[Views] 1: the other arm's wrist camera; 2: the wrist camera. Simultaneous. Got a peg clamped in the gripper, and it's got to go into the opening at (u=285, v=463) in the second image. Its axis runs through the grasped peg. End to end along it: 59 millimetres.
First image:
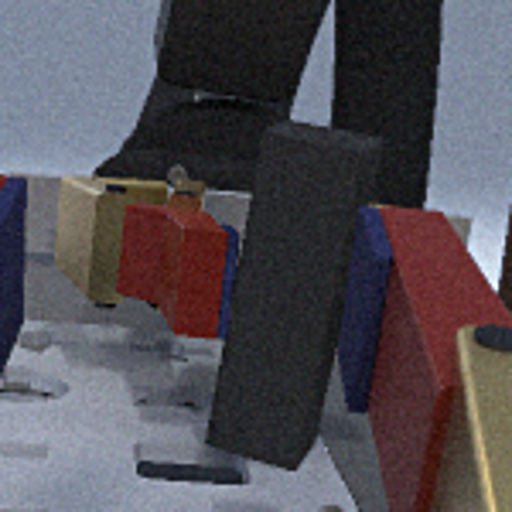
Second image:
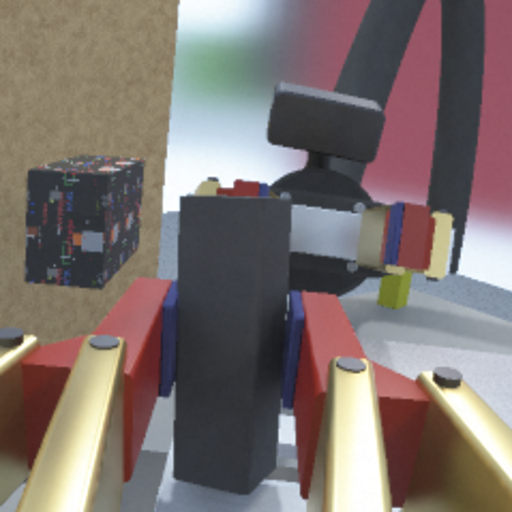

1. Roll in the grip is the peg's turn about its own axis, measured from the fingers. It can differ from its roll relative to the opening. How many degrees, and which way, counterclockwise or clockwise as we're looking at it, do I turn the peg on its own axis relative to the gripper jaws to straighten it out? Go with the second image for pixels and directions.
21.8 degrees counterclockwise
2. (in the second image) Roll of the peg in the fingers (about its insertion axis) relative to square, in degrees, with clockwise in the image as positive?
21.8°
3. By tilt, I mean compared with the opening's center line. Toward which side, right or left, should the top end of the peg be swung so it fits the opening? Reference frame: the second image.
right
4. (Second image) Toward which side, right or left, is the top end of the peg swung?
left
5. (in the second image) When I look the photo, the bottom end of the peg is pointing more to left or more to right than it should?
right
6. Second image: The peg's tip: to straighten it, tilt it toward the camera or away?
Away, by 6.2°.
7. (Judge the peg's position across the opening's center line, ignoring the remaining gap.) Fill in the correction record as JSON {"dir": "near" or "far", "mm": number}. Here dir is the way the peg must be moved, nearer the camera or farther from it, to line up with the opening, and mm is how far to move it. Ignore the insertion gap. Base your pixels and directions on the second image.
{"dir": "far", "mm": 10.8}
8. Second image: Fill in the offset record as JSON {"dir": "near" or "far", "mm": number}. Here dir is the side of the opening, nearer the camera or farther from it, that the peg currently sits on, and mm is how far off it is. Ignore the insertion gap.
{"dir": "near", "mm": 10.8}
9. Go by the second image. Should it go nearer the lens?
No
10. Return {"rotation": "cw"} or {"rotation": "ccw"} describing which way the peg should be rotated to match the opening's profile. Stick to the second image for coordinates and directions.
{"rotation": "ccw"}
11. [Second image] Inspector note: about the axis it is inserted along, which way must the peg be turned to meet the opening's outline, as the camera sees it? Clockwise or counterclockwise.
counterclockwise
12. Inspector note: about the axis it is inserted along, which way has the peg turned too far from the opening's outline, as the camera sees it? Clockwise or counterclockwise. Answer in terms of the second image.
clockwise
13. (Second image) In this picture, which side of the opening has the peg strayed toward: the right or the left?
It has strayed toward the left.
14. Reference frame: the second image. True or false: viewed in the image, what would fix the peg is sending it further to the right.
True
